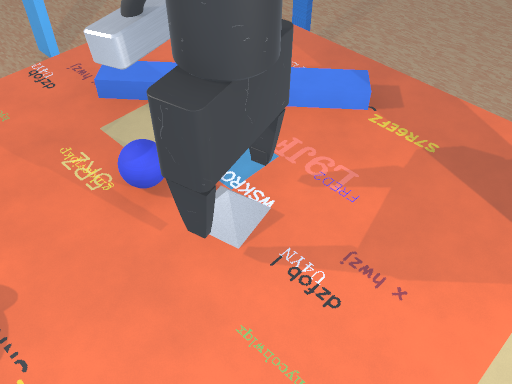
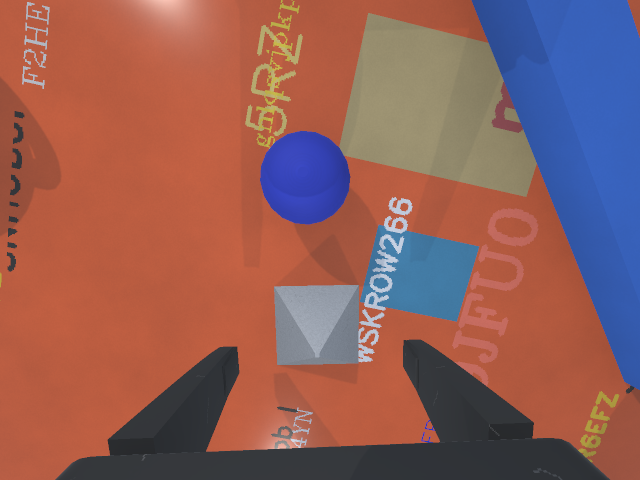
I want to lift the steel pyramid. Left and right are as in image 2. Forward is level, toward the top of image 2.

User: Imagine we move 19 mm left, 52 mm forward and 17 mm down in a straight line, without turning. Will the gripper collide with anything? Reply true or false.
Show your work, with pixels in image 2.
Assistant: Path of the gripper's tip: (320, 356) to (284, 245)
Height above the table: 25 mm to 8 mm
Nothing is in the way.
Answer: false
